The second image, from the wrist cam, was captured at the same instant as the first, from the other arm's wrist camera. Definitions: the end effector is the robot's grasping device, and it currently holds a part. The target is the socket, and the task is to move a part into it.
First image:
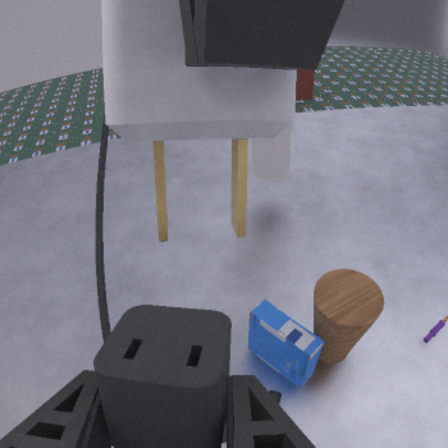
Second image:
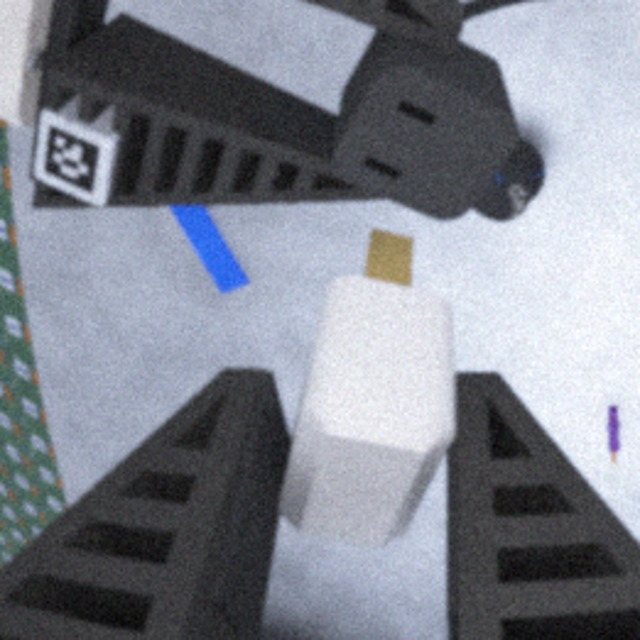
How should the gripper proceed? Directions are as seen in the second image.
Tilt the part's back end 4° to the right and 2° away from the viewer, pivoting on its leading end. Roll it 14° clockwise, as seen from its back end. Shift the part 3 mm to the right and 7 mm toward the viewer. Then slide it straight in.

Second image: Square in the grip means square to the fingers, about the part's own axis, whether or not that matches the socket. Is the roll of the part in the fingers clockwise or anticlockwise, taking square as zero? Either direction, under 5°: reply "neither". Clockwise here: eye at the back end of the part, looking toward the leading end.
clockwise

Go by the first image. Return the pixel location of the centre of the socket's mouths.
(163,352)

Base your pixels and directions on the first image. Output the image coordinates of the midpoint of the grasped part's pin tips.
(201,233)

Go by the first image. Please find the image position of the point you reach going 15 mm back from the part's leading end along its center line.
(199,145)

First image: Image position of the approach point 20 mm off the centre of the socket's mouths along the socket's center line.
(157,260)

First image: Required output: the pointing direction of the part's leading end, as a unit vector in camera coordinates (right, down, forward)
[0.00, 0.91, 0.41]

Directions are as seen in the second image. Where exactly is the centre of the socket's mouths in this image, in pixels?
(399,141)

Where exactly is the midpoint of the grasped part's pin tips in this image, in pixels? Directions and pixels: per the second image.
(382,267)

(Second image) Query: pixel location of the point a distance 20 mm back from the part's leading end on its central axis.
(371,363)

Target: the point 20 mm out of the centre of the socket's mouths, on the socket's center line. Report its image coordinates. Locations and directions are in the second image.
(400,210)

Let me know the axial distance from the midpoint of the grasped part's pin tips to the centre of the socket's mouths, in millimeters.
25

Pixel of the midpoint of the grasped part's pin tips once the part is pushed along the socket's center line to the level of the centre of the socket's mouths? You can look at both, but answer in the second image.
(383,175)

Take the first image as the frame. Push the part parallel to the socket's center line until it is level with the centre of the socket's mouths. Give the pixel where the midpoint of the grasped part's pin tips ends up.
(201,353)

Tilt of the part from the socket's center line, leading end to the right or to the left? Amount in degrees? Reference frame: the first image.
1° right
